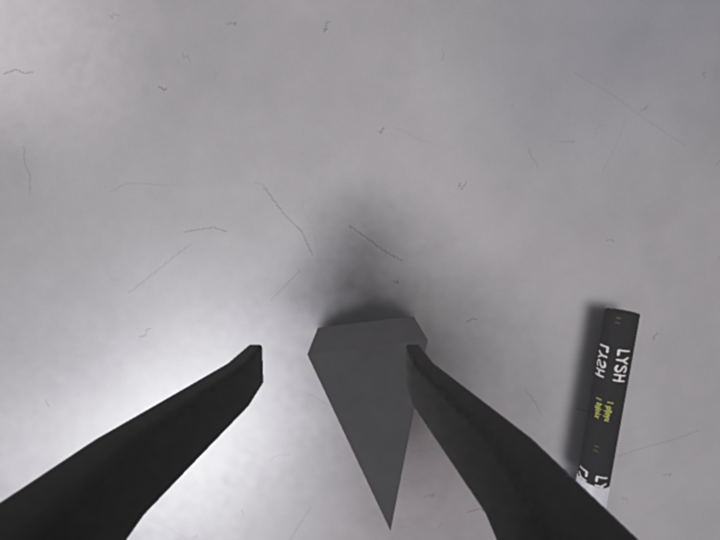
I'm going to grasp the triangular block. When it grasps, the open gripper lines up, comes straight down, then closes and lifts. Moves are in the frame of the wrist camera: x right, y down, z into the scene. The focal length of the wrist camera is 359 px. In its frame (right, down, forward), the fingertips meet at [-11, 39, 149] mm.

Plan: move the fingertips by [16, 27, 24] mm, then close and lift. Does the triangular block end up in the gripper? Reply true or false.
true

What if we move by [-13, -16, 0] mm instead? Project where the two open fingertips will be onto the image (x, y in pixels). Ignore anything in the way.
[231, 325] and [374, 325]
